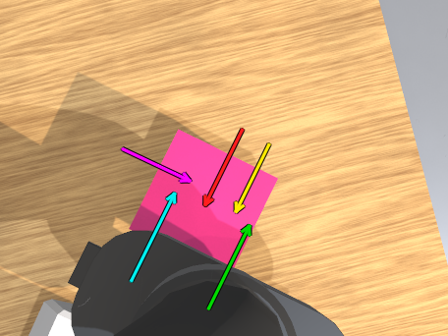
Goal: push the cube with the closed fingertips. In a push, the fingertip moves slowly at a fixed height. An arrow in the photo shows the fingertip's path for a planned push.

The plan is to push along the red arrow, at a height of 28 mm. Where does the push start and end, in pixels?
From [242, 129] to [205, 204]

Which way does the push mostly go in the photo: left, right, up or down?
down

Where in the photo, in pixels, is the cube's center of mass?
[203, 205]

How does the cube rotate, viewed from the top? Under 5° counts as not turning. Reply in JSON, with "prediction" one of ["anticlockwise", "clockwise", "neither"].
{"prediction": "neither"}
